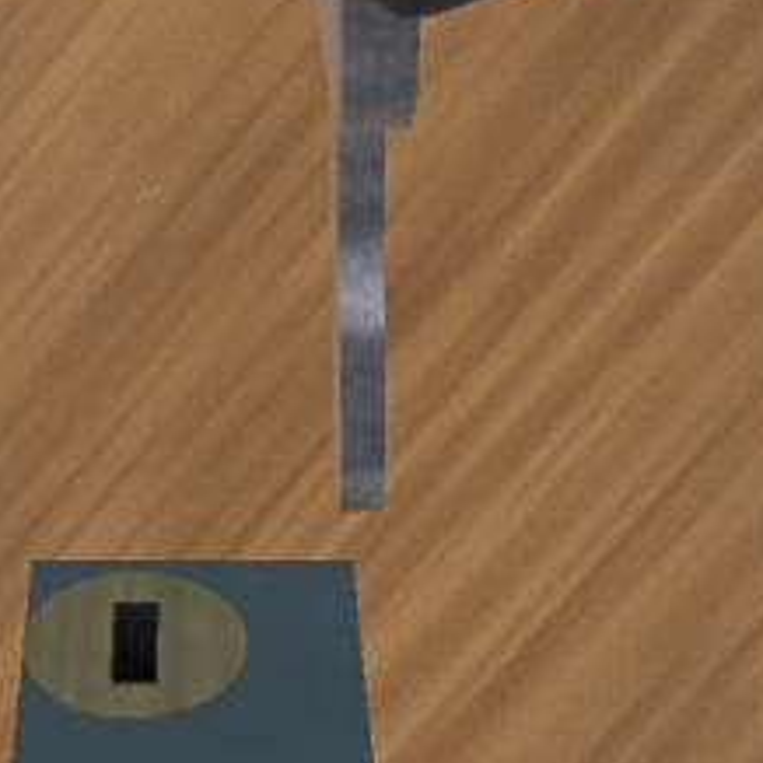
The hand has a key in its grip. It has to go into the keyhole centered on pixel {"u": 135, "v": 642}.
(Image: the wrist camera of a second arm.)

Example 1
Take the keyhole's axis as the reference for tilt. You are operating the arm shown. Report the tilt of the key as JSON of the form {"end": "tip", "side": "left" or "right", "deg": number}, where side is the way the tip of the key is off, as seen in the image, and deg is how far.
{"end": "tip", "side": "right", "deg": 2}
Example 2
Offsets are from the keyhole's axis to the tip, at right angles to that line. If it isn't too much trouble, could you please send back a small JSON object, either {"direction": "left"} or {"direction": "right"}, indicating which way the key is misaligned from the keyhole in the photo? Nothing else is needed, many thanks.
{"direction": "right"}
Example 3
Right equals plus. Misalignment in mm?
12.5 mm
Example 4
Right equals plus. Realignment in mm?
-12.5 mm
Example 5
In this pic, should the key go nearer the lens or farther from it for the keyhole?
Nearer
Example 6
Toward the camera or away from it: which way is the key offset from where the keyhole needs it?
Away
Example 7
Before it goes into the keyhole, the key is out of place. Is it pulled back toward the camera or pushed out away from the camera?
Pushed out
